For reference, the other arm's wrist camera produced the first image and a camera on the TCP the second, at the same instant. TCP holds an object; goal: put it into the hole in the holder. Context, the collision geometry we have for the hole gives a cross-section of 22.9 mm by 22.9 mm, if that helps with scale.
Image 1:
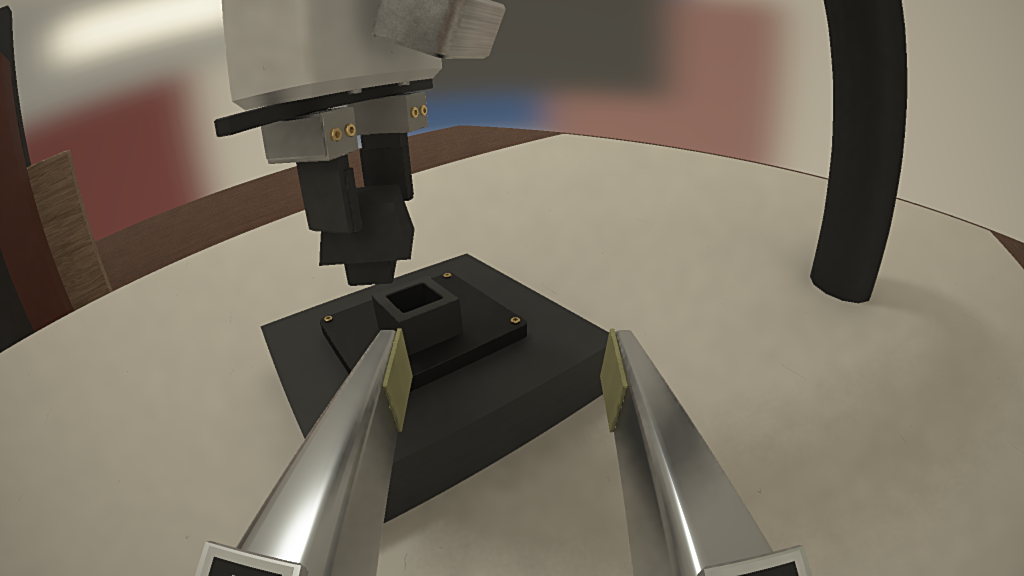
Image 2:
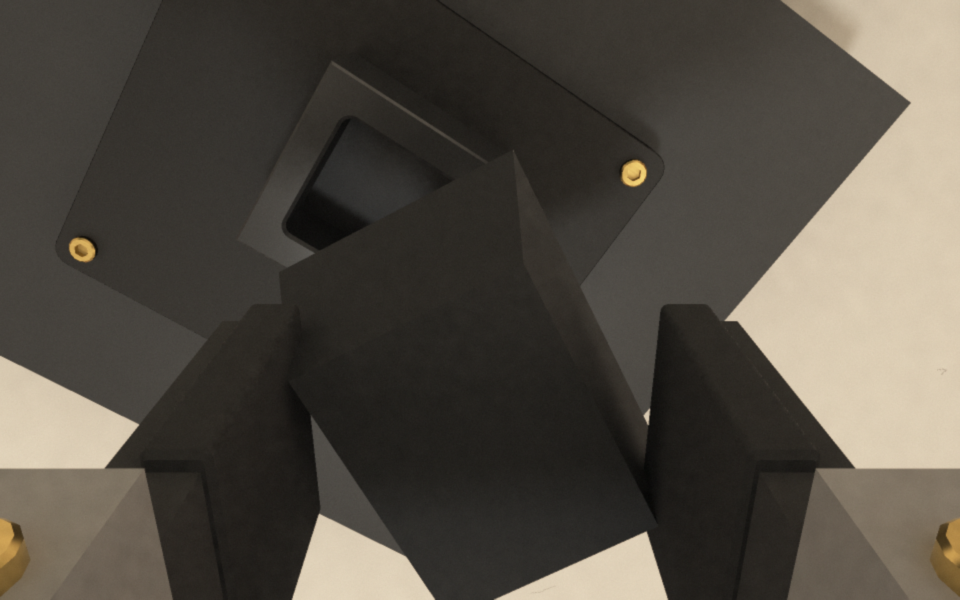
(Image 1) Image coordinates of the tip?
(373, 273)
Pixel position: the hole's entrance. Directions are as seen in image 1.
(413, 296)
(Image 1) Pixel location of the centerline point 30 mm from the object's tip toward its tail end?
(364, 216)
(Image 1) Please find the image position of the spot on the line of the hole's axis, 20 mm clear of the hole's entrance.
(408, 261)
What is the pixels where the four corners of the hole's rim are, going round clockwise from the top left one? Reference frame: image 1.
(385, 295), (422, 282), (443, 297), (403, 312)
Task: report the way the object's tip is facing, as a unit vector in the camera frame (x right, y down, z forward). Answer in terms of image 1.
[-0.01, 0.85, 0.53]
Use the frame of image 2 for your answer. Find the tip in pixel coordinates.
(469, 314)
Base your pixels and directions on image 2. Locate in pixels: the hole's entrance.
(373, 210)
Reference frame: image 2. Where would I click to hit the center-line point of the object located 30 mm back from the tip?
(478, 408)
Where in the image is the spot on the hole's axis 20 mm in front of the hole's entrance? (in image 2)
(353, 248)
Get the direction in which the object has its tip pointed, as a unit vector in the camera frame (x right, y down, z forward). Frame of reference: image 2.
[-0.05, -0.32, 0.95]
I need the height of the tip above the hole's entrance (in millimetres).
20 mm
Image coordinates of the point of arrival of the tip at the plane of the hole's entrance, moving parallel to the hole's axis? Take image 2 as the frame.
(471, 267)
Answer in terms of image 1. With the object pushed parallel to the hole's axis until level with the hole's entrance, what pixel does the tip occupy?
(380, 309)
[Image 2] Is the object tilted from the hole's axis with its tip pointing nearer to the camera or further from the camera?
Further
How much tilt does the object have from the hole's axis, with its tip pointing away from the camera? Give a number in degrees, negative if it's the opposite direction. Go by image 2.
4.4
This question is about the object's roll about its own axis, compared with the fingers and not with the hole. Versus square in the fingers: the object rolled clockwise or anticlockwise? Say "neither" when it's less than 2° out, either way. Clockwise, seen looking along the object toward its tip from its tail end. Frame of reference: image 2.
Anticlockwise
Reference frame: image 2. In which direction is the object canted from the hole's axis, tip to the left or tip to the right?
Left
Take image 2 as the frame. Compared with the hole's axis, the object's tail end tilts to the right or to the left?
Right
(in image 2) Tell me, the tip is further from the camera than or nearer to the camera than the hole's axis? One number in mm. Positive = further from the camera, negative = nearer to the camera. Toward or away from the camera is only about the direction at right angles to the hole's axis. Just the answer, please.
6
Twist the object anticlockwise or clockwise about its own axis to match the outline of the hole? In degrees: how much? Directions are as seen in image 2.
Anticlockwise, 30.0°
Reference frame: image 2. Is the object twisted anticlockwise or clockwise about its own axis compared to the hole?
Clockwise
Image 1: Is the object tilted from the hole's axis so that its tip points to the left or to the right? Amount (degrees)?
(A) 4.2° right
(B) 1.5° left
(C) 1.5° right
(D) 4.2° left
B
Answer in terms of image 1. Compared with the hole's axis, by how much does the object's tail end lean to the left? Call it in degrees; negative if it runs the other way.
-1.5
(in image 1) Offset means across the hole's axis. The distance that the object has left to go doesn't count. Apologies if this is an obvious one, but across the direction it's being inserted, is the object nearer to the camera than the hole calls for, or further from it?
nearer
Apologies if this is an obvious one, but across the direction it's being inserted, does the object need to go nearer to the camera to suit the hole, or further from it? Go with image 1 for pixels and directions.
further
